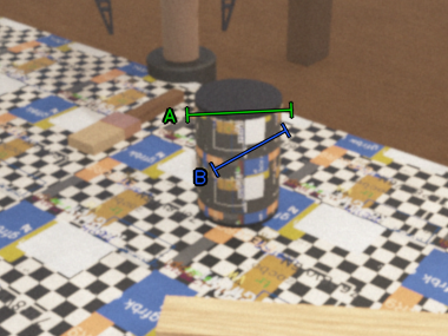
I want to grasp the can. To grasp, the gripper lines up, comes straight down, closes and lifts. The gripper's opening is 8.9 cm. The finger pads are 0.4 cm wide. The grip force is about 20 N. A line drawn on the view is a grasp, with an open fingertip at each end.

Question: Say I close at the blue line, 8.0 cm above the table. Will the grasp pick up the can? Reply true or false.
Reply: false
